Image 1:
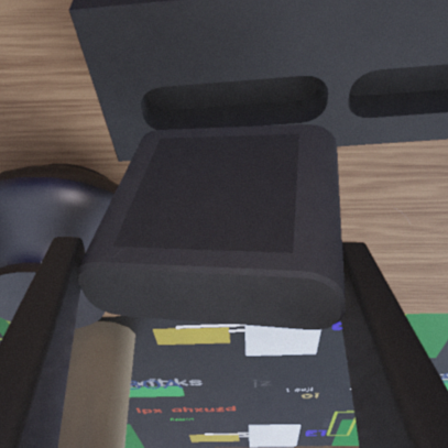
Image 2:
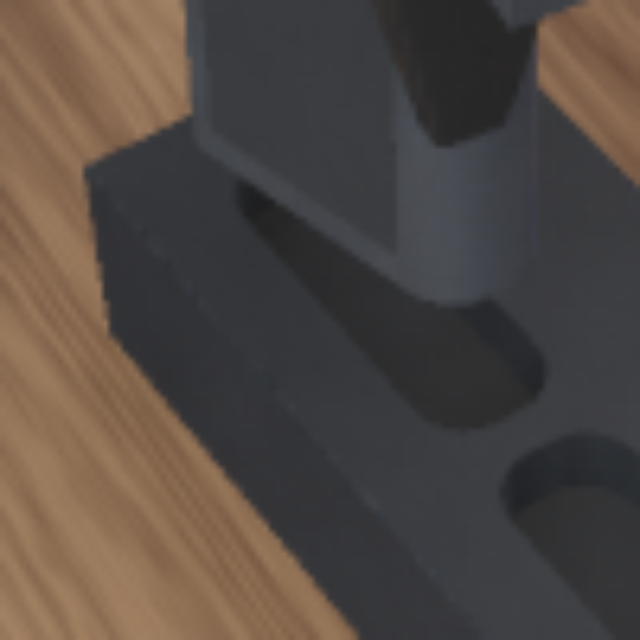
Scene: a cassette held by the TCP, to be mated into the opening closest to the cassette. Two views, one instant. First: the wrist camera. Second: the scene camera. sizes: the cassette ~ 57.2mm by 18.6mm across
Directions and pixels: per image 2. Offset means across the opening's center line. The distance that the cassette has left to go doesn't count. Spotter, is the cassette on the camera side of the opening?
Yes
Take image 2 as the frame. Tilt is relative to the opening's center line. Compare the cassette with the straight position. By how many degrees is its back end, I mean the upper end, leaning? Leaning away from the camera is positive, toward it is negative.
+13.3°
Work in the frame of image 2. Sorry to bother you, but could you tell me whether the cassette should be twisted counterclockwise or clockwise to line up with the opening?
Clockwise
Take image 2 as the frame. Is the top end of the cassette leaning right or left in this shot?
Right.
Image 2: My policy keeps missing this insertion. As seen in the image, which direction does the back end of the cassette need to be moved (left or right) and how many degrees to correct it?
Left, 1.6 degrees
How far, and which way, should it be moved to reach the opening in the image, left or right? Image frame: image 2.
2.9 mm right
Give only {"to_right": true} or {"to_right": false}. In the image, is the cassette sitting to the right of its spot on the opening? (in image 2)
{"to_right": false}
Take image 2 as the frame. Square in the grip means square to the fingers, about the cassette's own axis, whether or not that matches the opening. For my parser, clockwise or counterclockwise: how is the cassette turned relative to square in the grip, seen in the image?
counterclockwise
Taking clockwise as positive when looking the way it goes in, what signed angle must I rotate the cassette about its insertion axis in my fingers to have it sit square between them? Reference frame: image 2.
12.6°
